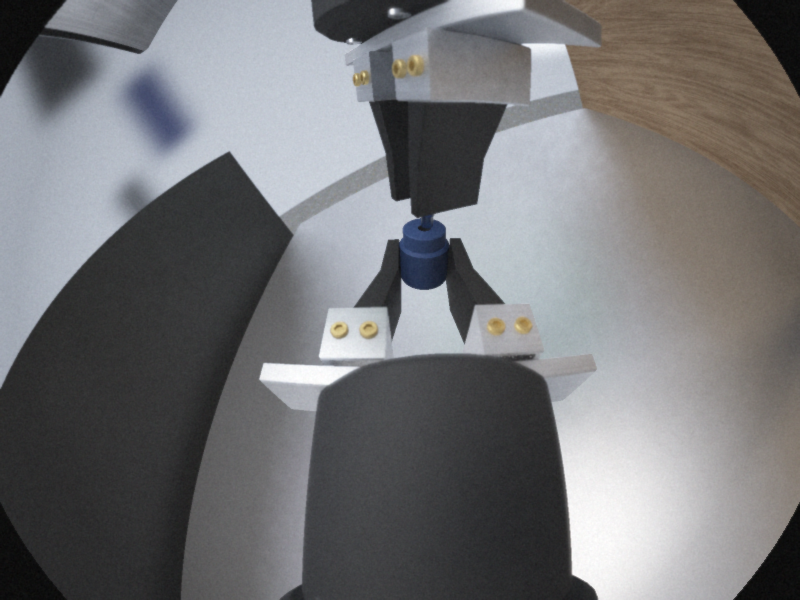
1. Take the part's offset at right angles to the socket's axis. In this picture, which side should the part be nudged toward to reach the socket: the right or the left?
It should be nudged toward the left.
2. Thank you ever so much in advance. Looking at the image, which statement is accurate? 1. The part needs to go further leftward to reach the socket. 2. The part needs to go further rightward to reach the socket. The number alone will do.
1
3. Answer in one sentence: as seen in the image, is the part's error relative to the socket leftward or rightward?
Its error is rightward.
